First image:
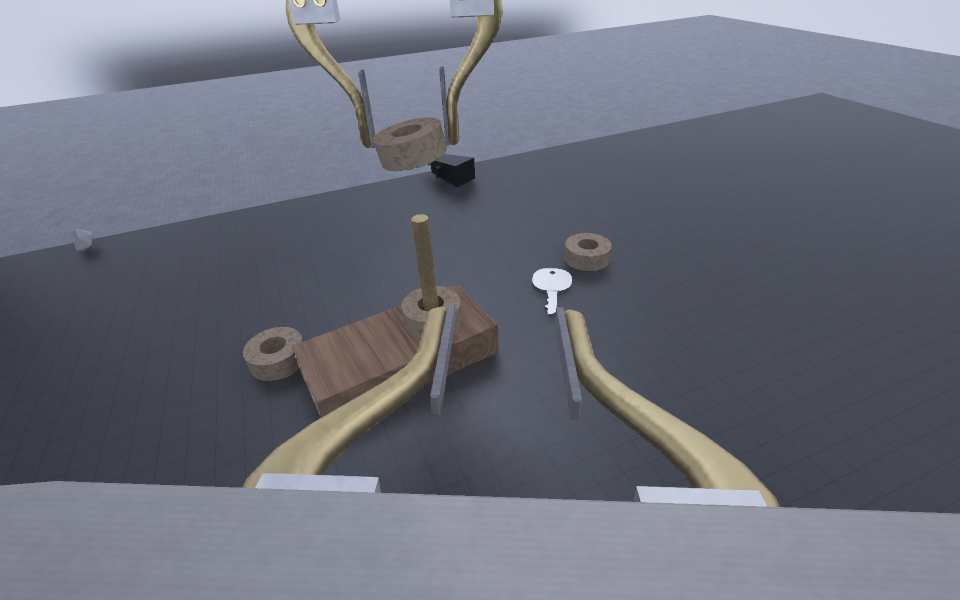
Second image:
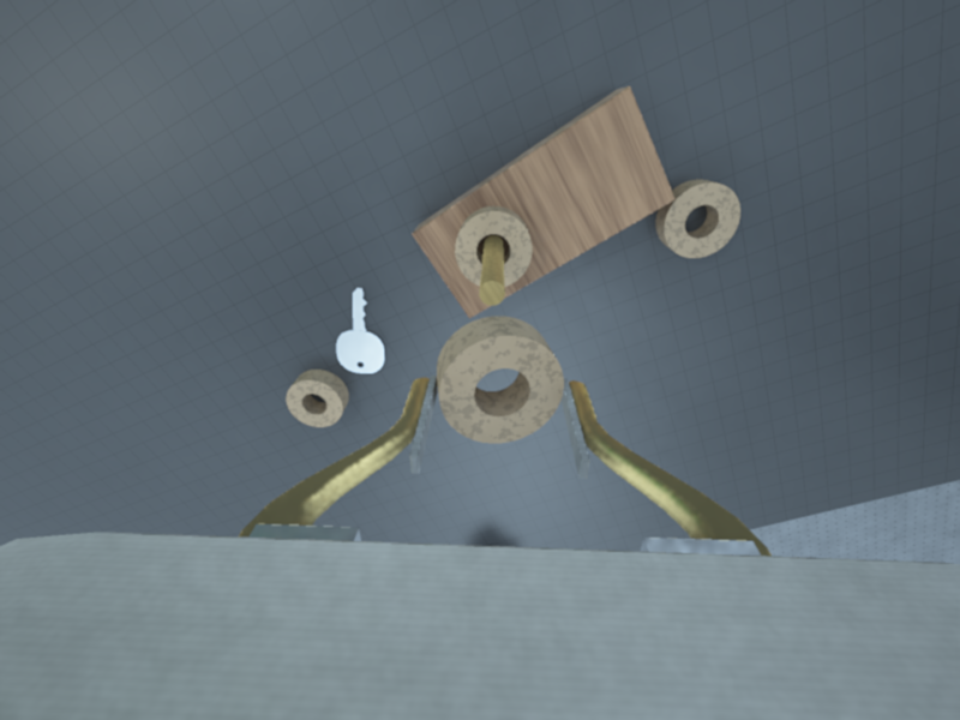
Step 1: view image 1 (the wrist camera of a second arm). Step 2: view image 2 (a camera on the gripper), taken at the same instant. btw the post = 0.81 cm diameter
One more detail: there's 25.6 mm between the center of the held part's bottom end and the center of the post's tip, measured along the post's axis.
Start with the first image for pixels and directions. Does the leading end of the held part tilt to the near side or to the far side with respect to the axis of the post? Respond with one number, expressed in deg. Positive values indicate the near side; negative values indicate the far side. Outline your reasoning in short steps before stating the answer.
Leading end at (414, 156)
10 mm back along its center line: (407, 135)
If it were straight, that would be at (411, 135)
The difference has a component of 0.3 px to the far side
At about 0.74 px/mm, that's 0.3 / 0.74 = 0.4 mm
Its back end leans asin(0.4 / 10) = 2° that way, so its leading end points to the near side
Answer: 2
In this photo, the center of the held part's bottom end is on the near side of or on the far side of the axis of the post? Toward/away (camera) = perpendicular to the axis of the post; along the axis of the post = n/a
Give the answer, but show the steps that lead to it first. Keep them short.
The first image: leading end at (414, 156), post at (419, 218)
The second image: leading end at (494, 369), post at (492, 293)
Let g be the gap along the axis, d the offset away from the first image's camera, and s the offset to the right in the first image
s ≈ 1.2 mm
In the first image it looks 28.5 mm out along the axis: 0.89 g + 0.46 d = 28.5
In the second image it looks 20.5 mm out along the axis: 0.33 g + 0.93 d + 0.18 s = 20.5
Solving: g = 25.4 mm, d = 12.8 mm
Answer: Far side
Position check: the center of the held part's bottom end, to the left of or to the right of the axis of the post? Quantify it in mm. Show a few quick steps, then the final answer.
Leading end at (414, 156), post at (419, 218)
Gap along the axis ≈ 25.6 mm
Pushed straight on, it lands at (420, 206)
Its miss has a component of 2.5 px right
Scale that way ≈ 2.06 px/mm
Offset = 2.5 / 2.06 = 1.2 mm
Answer: Right, 1.2 mm
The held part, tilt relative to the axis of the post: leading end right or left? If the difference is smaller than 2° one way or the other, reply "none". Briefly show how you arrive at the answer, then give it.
Leading end at (414, 156)
10 mm back along its center line: (407, 135)
If it were straight, that would be at (411, 135)
The difference has a component of 3.8 px left
At about 2.21 px/mm, that's 3.8 / 2.21 = 1.7 mm
Its back end leans asin(1.7 / 10) = 10° that way, so its leading end points right
Answer: Right
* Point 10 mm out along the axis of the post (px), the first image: (417, 199)
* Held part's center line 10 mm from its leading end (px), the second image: (500, 388)
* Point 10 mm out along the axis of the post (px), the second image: (491, 305)
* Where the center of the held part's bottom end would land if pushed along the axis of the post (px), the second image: (494, 331)
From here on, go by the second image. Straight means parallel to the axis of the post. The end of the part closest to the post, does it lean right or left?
It leans left.
